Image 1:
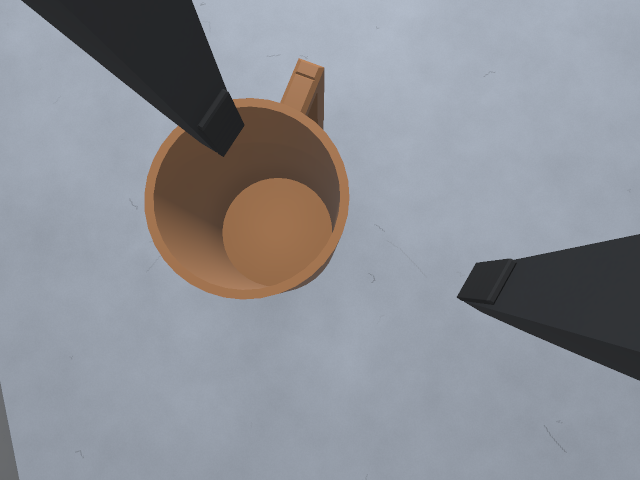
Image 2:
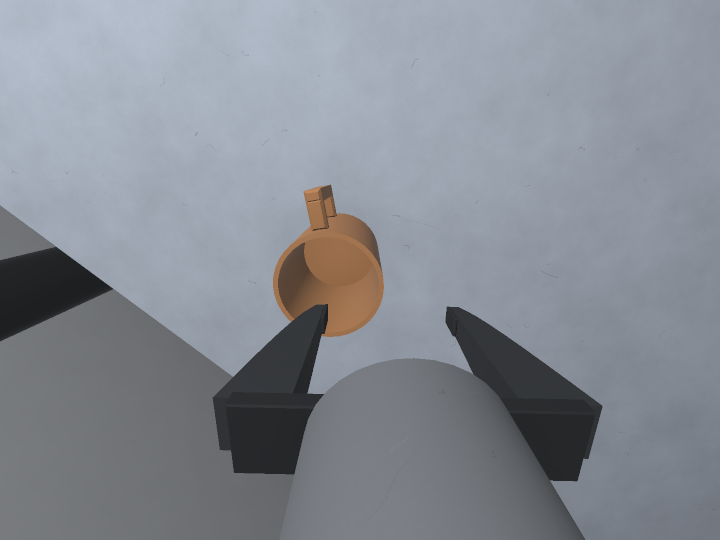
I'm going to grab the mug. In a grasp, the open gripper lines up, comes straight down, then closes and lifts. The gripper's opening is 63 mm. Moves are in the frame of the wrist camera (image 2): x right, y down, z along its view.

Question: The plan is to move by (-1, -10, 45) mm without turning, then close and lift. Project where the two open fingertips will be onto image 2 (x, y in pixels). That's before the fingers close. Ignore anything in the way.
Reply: (332, 288) and (426, 290)

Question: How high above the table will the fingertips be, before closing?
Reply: 112 mm

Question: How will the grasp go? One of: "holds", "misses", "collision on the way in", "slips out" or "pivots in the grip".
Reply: misses

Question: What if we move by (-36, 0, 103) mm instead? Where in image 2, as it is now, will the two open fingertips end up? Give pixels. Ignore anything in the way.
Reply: (297, 296) and (371, 297)

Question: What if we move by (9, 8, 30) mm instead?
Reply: (346, 318) and (447, 320)
